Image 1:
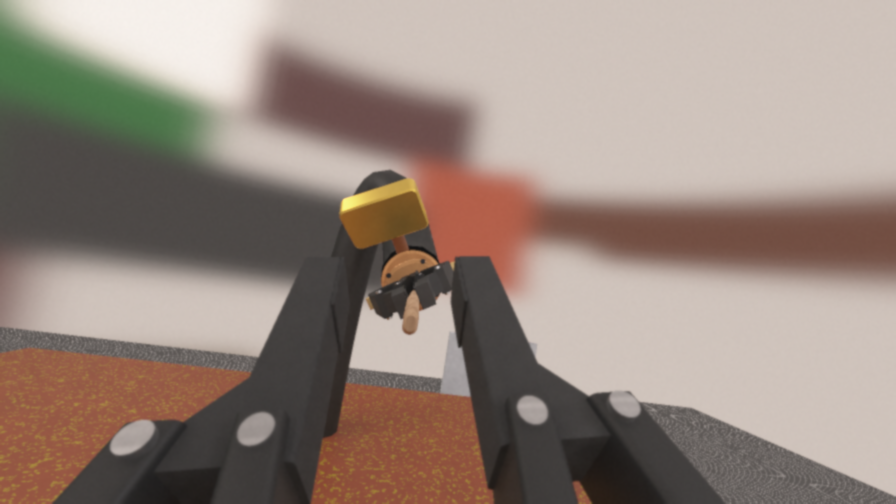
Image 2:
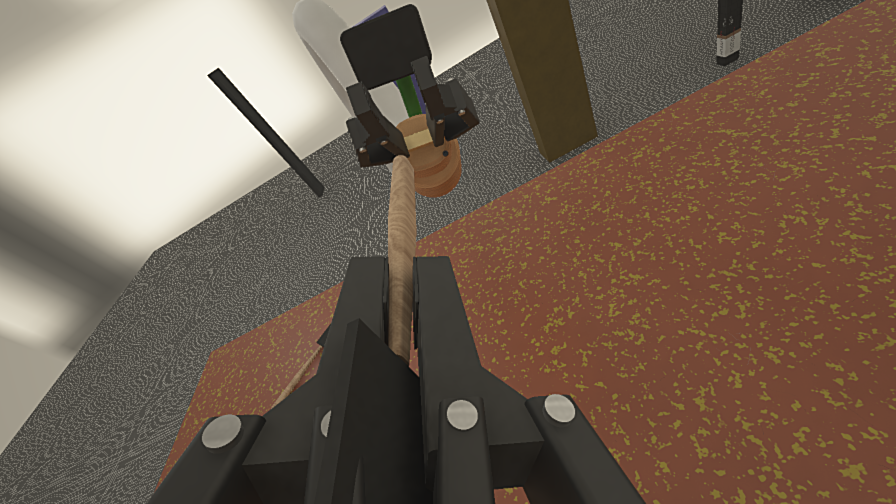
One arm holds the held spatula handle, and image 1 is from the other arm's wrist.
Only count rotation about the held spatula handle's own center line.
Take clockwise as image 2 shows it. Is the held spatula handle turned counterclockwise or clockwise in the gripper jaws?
Counterclockwise
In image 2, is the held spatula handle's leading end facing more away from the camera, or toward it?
Away
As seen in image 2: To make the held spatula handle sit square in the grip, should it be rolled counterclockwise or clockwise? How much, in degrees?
Clockwise, 31.7°
